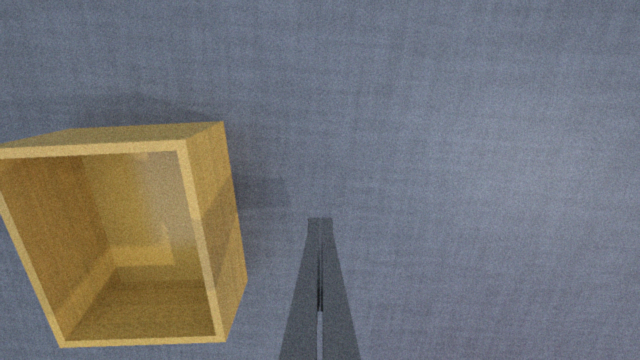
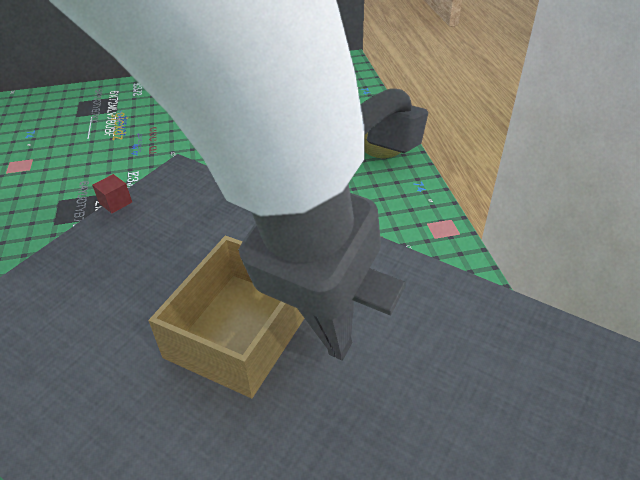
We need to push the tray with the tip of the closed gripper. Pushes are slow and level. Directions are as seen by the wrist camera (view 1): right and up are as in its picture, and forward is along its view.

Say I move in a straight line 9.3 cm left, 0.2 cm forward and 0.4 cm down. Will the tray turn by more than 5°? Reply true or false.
false

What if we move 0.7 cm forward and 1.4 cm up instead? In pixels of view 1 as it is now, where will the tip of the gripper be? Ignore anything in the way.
(320, 199)

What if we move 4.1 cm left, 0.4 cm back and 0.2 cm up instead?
(232, 228)

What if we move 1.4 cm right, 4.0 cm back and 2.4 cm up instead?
(360, 179)

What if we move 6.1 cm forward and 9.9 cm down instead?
(320, 359)

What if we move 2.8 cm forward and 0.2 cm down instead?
(320, 224)

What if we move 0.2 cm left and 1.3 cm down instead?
(317, 256)
